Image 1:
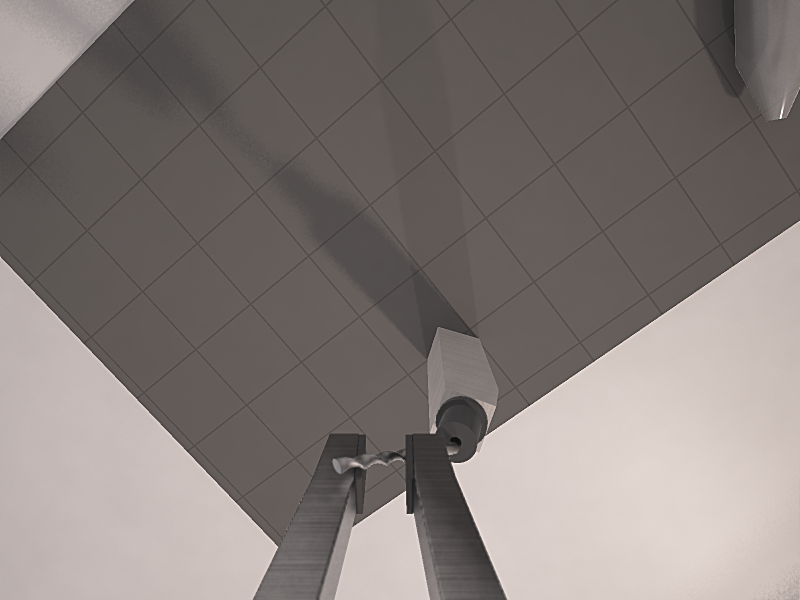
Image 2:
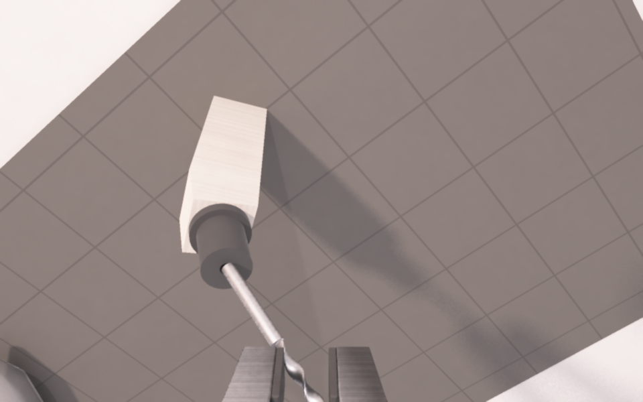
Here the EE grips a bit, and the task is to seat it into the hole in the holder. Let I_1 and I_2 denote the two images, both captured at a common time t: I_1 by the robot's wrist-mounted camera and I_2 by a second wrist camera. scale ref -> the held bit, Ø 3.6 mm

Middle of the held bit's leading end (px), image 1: (454, 447)
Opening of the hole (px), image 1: (455, 442)
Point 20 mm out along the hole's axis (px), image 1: (445, 472)
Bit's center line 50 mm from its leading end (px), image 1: (357, 462)
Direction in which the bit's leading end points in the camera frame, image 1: [0.56, 0.16, 0.82]
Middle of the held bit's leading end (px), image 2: (227, 266)
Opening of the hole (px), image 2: (226, 268)
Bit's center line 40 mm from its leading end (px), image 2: (309, 392)
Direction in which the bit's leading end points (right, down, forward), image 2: [-0.56, -0.68, 0.48]
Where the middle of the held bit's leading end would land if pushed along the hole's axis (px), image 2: (226, 264)
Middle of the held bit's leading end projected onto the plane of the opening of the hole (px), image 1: (454, 446)

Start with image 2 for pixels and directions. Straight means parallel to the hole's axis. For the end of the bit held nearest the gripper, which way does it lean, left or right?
right

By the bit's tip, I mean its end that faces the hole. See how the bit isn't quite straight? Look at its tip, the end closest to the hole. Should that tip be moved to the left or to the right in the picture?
Right

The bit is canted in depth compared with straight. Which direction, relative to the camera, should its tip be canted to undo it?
Away from the camera

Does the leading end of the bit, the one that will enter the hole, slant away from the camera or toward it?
toward

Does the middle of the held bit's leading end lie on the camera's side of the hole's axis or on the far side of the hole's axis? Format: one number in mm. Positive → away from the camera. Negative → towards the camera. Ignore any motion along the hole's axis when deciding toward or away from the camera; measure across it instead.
-1.4

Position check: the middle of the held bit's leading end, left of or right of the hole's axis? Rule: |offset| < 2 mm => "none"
none

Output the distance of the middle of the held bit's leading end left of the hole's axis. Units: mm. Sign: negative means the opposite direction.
-0.2

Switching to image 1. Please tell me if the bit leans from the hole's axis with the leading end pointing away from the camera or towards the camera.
Away

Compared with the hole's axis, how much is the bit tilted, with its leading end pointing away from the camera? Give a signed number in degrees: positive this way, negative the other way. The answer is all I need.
12.6
